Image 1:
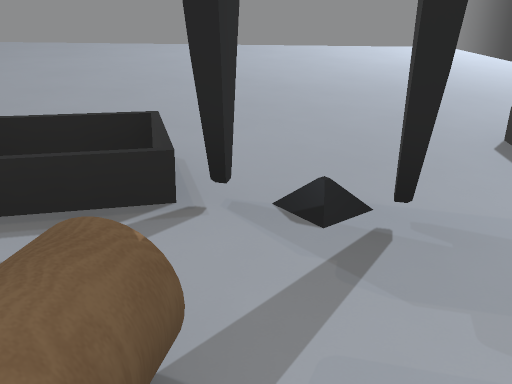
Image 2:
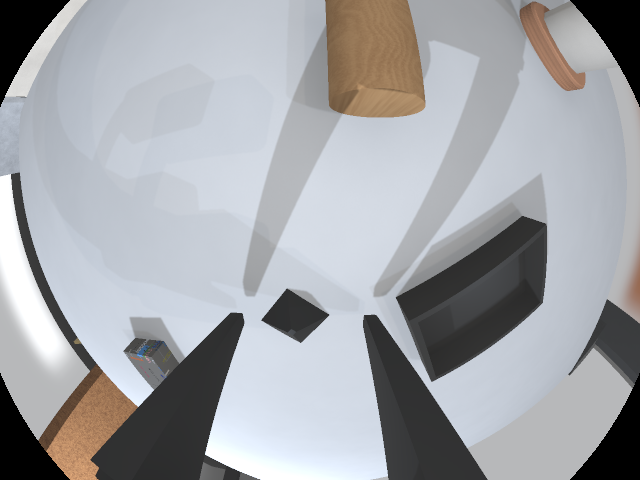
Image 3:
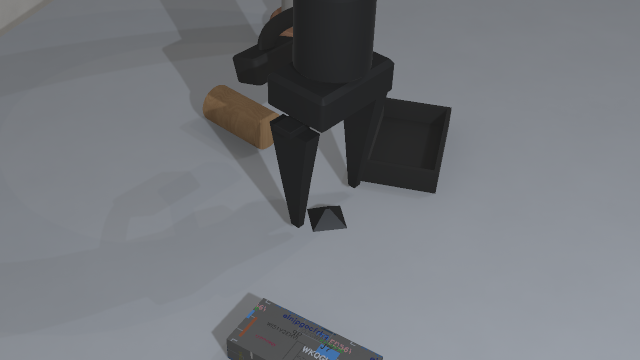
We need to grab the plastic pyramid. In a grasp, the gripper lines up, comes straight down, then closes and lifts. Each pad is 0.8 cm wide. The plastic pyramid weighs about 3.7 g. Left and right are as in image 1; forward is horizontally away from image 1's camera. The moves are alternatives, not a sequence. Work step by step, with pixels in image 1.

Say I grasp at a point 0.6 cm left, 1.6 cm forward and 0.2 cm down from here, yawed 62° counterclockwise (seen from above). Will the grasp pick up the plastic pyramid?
Open fingertips: (239, 201) and (333, 162)
Their height above the table: 0.7 cm
Way in: clear.
Between the pads: nothing. They close 0.4 cm short of it.
Answer: No

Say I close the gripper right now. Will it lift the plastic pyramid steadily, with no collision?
Open fingertips: (228, 180) and (394, 198)
Their height above the table: 0.9 cm
Way in: clear.
The fingers overlap it by 0.3 cm from their tips.
They meet a corner or a slope.
That's too steep for friction to hold.
Answer: No.
